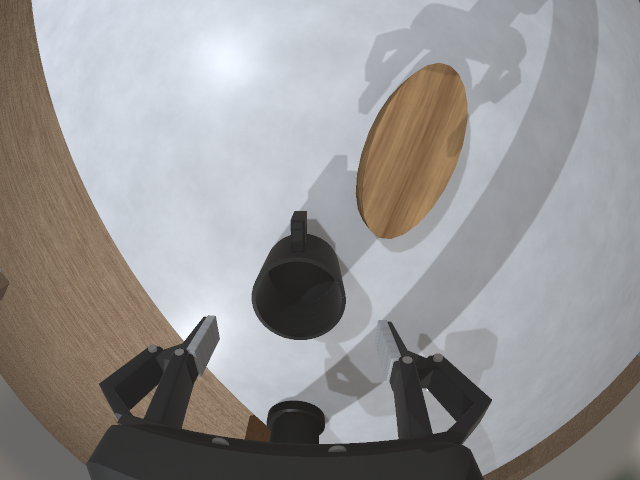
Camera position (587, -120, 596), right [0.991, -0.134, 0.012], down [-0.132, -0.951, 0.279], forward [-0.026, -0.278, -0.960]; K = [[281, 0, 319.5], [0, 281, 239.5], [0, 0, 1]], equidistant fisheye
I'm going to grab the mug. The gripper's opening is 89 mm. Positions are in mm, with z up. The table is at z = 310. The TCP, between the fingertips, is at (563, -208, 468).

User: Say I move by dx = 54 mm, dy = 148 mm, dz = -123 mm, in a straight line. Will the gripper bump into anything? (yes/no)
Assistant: yes

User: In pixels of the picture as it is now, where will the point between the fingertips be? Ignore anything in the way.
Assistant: (341, 90)

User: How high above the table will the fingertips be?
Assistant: 35 mm
